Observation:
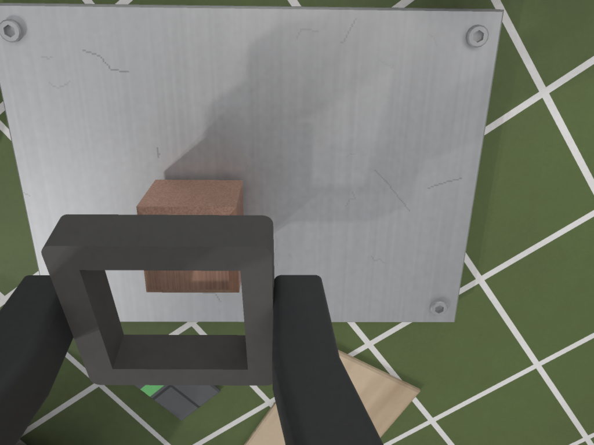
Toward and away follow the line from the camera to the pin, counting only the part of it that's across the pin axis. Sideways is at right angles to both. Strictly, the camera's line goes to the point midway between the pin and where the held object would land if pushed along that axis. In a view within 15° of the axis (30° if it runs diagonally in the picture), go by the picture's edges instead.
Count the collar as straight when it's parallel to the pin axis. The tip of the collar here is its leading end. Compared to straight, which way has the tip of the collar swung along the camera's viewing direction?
Toward the camera

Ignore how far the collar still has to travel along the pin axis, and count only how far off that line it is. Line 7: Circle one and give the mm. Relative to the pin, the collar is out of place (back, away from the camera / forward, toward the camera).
Back, away from the camera, 1.9 mm

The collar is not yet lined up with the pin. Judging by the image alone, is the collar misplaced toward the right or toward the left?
Toward the right

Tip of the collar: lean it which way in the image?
Right

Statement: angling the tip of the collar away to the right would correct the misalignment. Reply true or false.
true
